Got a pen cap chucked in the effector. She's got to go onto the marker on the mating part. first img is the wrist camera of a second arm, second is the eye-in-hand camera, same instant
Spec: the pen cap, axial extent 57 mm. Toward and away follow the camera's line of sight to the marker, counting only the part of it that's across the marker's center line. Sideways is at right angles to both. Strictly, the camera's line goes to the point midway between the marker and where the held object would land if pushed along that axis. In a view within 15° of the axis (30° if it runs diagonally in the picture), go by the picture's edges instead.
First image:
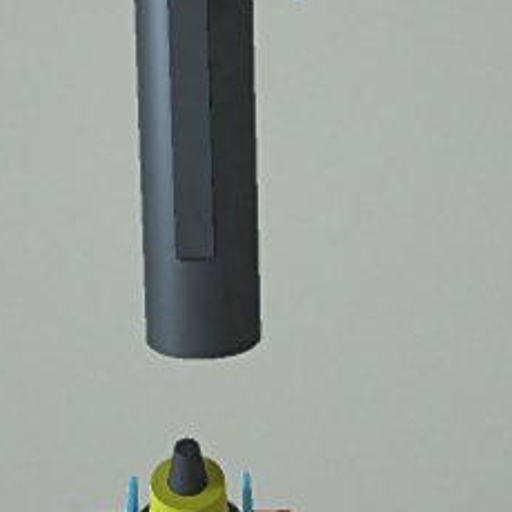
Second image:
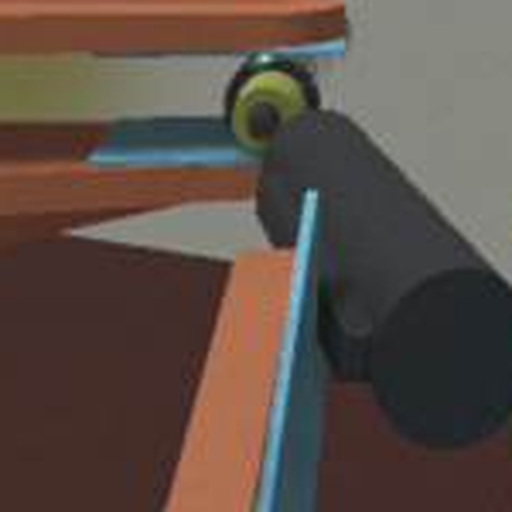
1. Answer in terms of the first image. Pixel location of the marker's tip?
[186, 446]
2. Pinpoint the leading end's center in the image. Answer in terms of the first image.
[203, 340]
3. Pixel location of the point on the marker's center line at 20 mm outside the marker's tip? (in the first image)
[181, 291]
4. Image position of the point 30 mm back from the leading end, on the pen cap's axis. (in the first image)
[196, 83]
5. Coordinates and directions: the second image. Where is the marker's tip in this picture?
[258, 128]
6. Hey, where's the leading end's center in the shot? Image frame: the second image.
[315, 164]
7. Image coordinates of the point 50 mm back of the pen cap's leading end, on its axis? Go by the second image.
[430, 322]
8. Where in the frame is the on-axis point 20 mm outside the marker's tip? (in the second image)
[232, 174]
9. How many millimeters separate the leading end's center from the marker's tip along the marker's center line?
8.1 mm
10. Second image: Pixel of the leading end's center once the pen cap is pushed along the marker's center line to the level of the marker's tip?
[322, 146]
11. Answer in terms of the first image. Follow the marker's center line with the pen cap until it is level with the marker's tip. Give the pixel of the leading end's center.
[204, 397]
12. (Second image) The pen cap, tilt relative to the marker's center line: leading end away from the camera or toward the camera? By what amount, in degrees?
away, 8°
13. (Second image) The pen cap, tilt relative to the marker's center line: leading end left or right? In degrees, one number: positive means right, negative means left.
-15
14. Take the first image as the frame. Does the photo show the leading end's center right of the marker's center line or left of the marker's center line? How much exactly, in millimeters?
right, 2.2 mm
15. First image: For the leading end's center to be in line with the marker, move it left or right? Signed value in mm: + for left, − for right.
2.2
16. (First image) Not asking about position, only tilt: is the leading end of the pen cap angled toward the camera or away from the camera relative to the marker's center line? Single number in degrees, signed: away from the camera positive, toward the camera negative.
-17
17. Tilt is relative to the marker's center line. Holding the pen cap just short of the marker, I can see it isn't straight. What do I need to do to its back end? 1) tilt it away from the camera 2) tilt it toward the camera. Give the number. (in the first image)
2
